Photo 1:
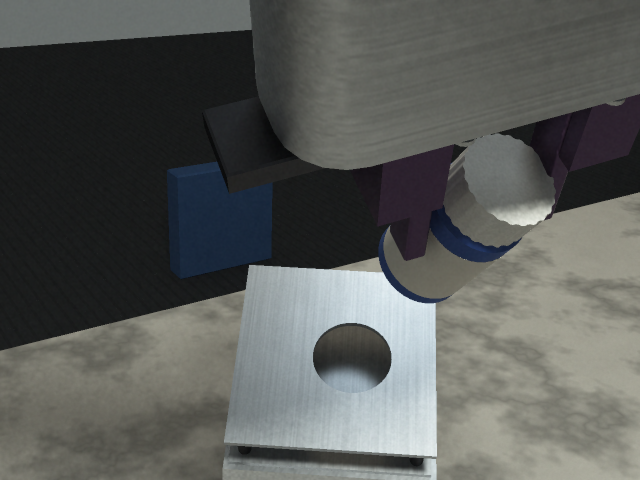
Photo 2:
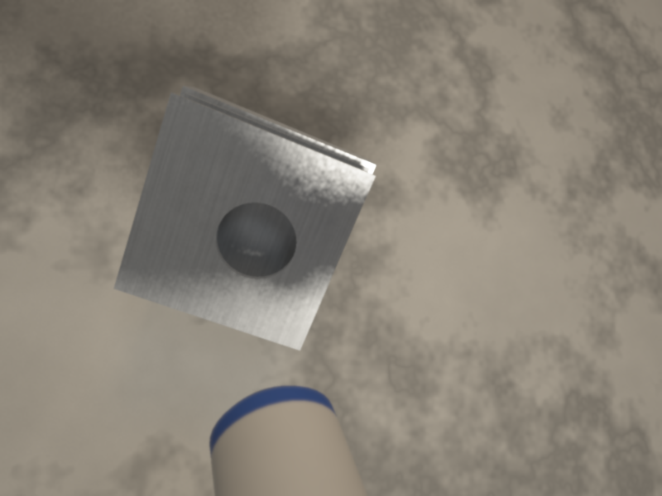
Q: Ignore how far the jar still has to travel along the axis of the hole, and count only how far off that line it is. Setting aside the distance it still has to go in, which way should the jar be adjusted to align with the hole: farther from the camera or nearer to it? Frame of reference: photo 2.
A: Nearer
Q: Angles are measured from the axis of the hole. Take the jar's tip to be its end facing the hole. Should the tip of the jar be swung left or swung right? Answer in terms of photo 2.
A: It should be swung right.
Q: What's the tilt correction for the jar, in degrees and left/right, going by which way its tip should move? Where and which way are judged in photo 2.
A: 19° right
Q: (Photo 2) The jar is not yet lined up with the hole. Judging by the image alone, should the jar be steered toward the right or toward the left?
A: Toward the left
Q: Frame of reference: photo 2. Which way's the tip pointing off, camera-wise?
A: Toward the camera.
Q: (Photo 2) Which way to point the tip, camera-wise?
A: Away from the camera.
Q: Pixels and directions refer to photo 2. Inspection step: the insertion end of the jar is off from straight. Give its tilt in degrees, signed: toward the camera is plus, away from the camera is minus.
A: 11°
